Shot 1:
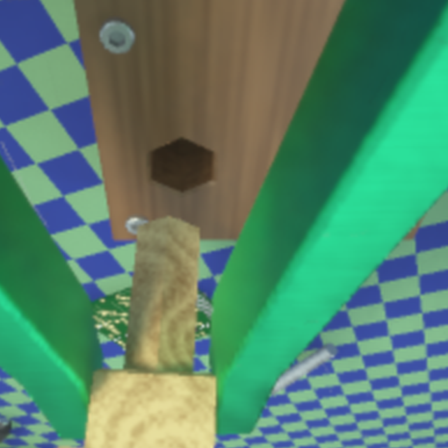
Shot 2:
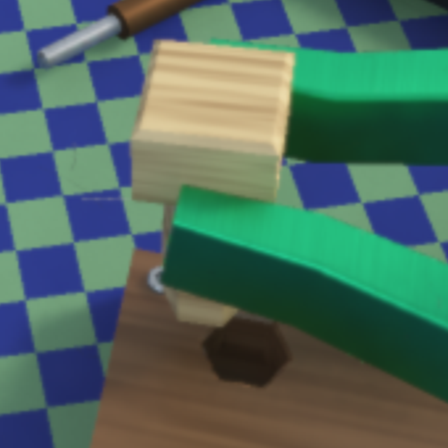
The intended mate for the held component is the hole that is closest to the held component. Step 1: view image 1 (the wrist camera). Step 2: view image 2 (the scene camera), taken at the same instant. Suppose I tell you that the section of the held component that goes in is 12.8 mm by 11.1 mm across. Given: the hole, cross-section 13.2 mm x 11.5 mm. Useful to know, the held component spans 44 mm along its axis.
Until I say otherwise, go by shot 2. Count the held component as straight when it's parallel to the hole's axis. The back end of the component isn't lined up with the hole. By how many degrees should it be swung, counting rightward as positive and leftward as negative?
+5°
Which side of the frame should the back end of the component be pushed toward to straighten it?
Right
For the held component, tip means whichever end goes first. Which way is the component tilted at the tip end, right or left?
Right
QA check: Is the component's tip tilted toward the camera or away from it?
The tip is tilted 3° toward the camera.
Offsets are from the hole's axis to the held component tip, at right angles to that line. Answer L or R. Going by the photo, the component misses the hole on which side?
L
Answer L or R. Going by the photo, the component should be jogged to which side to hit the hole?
R
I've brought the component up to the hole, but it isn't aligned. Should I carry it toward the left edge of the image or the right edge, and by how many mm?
The right edge, 8 mm
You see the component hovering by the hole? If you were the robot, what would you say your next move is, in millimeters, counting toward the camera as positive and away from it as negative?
+2 mm
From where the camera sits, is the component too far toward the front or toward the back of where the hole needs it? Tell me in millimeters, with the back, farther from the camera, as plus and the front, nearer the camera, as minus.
+2 mm
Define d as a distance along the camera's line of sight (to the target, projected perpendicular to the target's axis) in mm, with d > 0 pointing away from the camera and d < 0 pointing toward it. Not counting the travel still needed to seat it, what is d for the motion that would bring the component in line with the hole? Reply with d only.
-2
